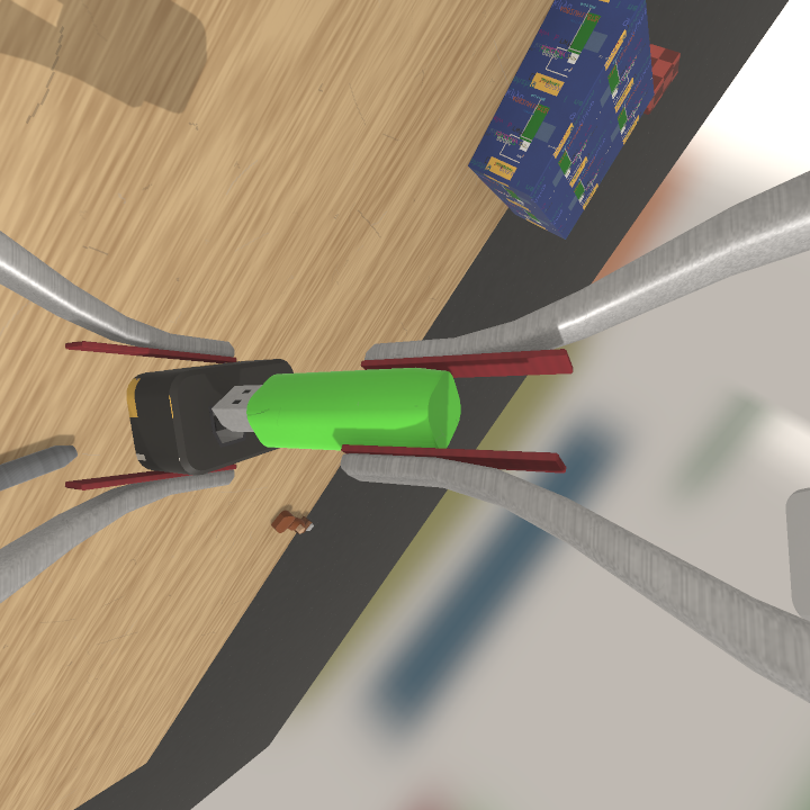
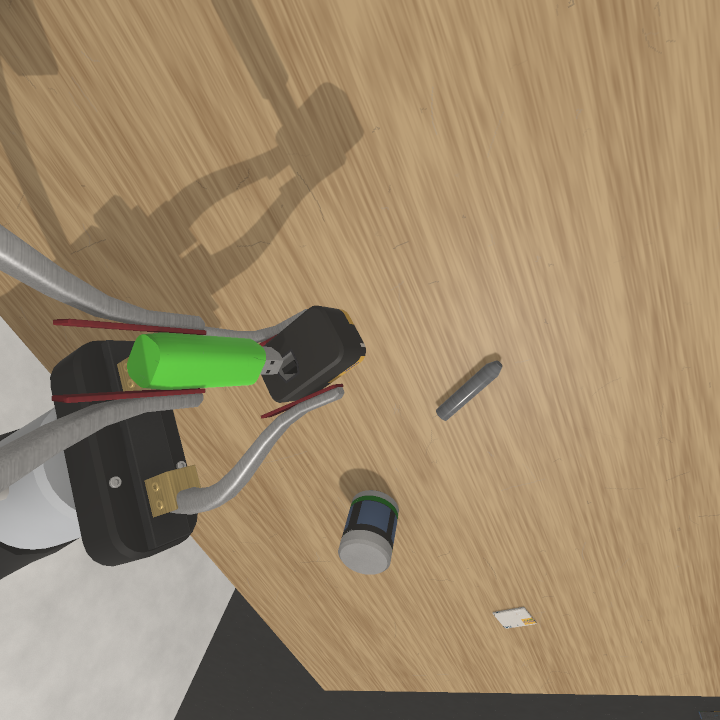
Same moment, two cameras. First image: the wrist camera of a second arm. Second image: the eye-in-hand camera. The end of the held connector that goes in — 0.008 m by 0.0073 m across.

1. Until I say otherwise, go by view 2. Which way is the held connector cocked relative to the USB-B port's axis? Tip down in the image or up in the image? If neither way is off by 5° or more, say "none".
none
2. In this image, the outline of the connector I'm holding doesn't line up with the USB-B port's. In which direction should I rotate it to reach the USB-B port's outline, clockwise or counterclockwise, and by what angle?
Clockwise, 29°.
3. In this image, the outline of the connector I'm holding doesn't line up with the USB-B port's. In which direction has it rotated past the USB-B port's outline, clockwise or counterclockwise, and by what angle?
Counterclockwise, 29°.
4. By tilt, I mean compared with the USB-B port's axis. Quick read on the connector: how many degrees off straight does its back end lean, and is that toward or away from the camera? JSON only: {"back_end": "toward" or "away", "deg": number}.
{"back_end": "toward", "deg": 2}
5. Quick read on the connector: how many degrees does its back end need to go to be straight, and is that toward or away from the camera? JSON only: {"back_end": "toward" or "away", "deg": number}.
{"back_end": "away", "deg": 2}
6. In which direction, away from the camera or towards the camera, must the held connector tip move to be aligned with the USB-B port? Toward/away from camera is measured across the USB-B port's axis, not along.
Towards
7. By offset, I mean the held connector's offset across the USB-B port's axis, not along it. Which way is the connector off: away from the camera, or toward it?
away
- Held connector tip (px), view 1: (231, 410)
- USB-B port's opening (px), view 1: (230, 423)
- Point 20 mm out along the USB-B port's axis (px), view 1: (297, 425)
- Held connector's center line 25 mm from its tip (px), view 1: (323, 410)
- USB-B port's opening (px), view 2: (287, 367)
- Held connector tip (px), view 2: (273, 361)
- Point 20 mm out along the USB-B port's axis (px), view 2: (246, 368)
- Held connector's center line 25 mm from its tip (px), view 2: (220, 361)
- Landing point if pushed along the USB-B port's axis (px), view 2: (279, 361)
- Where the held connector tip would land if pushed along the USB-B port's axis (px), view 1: (221, 410)
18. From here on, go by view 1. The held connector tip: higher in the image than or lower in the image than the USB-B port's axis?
Higher
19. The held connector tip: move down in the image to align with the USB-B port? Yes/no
Yes
